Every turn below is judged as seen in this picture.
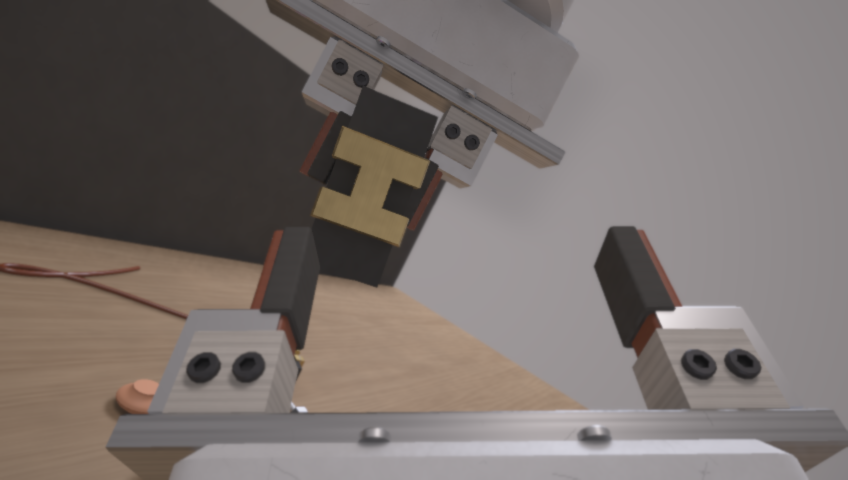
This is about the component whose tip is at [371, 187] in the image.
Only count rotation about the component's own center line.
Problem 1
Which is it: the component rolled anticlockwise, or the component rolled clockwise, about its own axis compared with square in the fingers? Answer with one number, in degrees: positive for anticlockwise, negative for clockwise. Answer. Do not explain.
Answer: +8
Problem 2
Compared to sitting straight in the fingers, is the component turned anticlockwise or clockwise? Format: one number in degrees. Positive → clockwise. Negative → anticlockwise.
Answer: -8
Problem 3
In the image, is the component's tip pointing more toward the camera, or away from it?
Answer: Toward
